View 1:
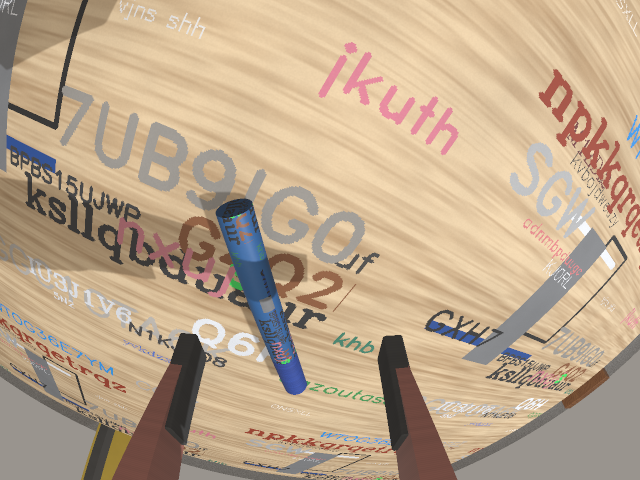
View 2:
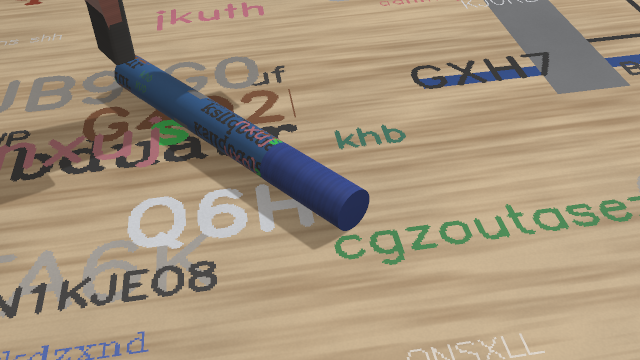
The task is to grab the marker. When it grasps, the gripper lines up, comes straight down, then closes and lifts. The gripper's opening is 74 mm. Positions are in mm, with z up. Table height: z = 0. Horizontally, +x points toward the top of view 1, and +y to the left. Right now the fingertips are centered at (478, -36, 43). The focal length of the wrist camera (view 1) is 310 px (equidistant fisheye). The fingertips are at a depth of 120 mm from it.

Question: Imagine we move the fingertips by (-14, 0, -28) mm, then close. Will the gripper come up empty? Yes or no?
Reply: Yes

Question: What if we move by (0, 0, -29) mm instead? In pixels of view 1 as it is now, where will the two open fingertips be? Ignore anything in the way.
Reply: (216, 298) and (369, 298)

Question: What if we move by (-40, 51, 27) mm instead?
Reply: (126, 422) and (264, 442)

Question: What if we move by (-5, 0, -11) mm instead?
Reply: (211, 334) and (374, 335)

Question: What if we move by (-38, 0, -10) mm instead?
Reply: (226, 373) and (366, 374)

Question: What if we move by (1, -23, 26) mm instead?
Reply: (245, 405) and (448, 396)

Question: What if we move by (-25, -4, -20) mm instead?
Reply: (231, 343) and (374, 344)

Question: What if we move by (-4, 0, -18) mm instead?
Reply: (214, 321) and (373, 322)
